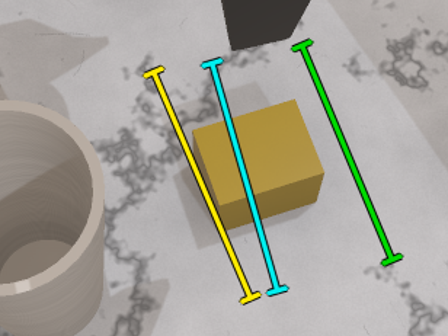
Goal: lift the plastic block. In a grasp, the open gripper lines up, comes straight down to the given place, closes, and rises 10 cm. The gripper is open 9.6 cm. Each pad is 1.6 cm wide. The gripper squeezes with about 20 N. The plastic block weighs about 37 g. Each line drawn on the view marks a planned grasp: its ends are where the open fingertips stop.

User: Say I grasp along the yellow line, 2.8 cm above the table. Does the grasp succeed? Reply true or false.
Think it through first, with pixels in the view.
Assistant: Open fingertips: (153, 72) and (250, 297)
Way in: clear.
The fingers overlap it by 0.4 cm from their tips.
Width at the pads: 3.0 cm
Once gripped, the pads press on it head-on.
Weight: about 37 g
Center of mass: (256, 167), 1.9 cm horizontally from the middle of where it's gripped
The pads can hold that.
Answer: true
